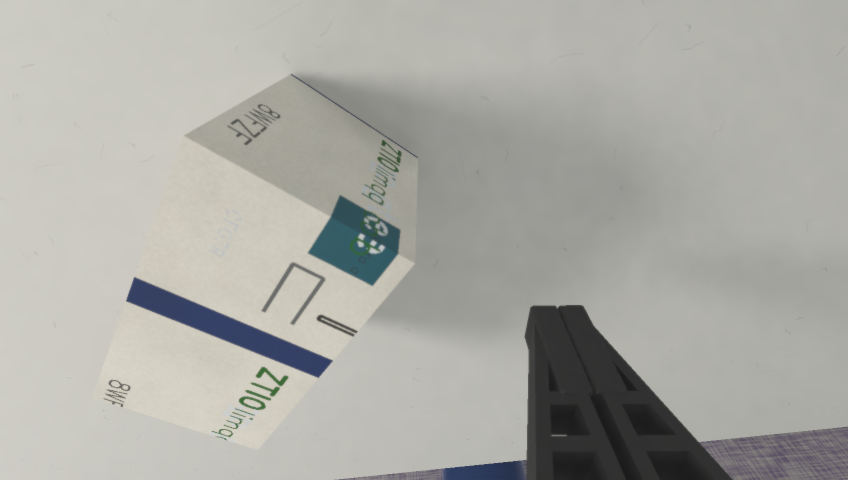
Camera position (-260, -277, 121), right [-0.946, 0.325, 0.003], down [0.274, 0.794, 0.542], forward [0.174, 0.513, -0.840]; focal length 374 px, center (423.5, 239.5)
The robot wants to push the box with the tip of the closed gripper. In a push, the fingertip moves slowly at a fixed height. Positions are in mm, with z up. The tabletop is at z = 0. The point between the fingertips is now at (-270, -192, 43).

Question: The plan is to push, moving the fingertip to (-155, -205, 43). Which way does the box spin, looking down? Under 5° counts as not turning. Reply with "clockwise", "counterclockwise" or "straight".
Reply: clockwise

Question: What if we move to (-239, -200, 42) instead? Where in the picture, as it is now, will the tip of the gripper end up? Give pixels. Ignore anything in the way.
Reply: (439, 324)

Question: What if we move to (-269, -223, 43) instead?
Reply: (526, 234)

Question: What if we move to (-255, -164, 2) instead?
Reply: (497, 304)

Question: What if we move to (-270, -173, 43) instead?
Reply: (561, 362)

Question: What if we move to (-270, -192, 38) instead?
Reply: (548, 309)
